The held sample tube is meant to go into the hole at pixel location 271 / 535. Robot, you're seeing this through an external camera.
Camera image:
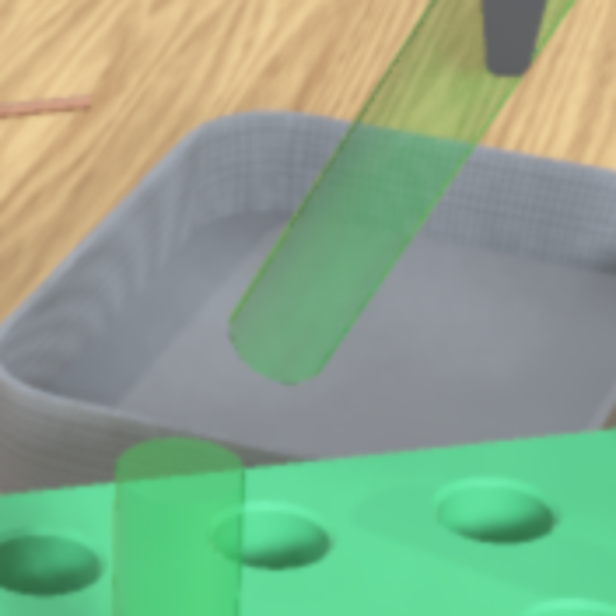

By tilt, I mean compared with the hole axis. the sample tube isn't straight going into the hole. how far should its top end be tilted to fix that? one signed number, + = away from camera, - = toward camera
+25°
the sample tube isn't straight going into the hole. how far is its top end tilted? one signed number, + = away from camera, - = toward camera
-25°
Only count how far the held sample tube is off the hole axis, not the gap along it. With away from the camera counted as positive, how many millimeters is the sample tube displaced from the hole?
16.9 mm
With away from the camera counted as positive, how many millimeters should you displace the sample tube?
-16.9 mm
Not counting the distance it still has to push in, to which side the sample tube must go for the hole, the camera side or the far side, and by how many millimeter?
To the camera side, 16.9 mm.
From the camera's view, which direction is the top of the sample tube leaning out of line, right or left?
Right
